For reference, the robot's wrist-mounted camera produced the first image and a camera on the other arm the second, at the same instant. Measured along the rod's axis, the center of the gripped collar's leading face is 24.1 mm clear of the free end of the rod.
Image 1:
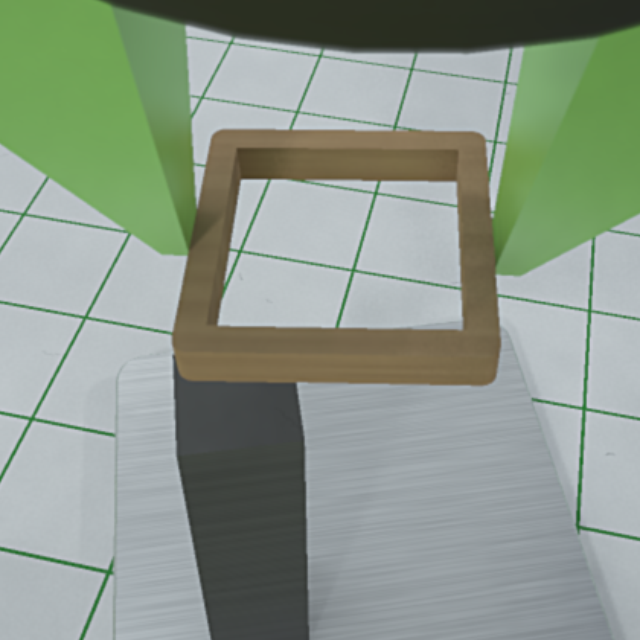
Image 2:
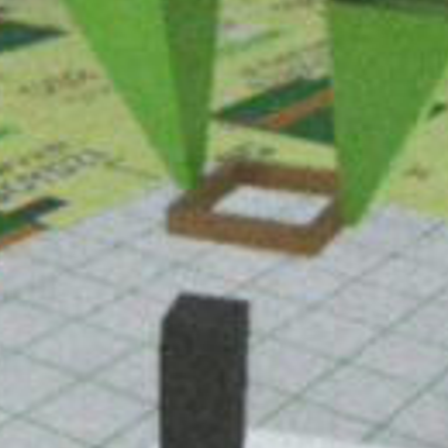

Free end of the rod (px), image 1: (236, 395)
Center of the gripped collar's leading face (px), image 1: (343, 262)
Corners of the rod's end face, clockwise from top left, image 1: (172, 354), (290, 341), (305, 440), (176, 456)
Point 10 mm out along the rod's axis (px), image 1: (231, 348)
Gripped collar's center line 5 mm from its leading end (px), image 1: (342, 233)
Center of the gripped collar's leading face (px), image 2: (271, 215)
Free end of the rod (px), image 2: (205, 310)
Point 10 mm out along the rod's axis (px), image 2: (206, 268)
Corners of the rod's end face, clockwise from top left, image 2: (180, 291), (250, 300), (232, 331), (159, 321)
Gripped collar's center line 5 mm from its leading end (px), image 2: (270, 193)
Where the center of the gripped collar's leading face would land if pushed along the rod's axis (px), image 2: (267, 319)
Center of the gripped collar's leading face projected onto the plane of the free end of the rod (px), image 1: (340, 386)
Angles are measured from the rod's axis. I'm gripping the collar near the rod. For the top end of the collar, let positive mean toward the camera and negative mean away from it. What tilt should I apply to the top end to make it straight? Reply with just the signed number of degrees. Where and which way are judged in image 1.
-2.7
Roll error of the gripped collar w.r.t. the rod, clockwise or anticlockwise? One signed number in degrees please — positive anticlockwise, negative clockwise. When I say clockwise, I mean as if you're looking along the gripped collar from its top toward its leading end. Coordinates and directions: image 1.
-11.2
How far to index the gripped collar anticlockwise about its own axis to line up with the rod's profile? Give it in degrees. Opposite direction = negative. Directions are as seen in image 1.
11.2
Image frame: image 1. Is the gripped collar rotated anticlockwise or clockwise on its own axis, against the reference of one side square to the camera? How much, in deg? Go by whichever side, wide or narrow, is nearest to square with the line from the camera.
Clockwise, 4.5 deg
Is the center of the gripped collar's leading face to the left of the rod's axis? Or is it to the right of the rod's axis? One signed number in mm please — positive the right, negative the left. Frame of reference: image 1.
13.9
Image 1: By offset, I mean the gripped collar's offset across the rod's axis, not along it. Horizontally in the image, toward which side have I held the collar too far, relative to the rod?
The right.
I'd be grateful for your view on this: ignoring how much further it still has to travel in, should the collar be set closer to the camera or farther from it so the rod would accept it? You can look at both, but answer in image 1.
closer
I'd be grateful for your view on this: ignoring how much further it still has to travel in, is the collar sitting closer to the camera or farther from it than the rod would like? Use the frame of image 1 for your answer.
farther
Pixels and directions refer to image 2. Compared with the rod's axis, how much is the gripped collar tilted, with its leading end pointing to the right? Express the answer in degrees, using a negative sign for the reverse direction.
3.5
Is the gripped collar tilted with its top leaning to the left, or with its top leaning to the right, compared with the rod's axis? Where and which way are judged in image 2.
Left
